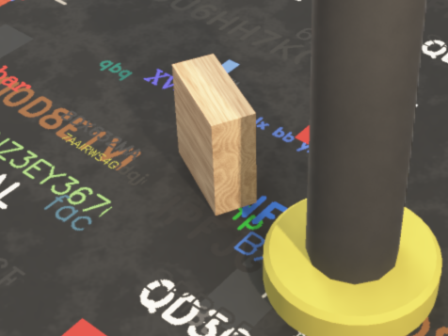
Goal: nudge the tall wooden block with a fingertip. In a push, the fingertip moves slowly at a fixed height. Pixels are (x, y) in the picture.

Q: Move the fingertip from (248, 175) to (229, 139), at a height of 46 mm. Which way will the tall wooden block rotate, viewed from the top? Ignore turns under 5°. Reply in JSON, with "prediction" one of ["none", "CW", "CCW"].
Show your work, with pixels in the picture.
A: In the picture, it goes mostly up.
The center of mass is at (214, 134). Projected to the push's height, it's at (213, 114).
The push's line passes through the center of mass.
Pushing up, through the center of mass, slides it with almost no turn.
Answer: {"prediction": "none"}
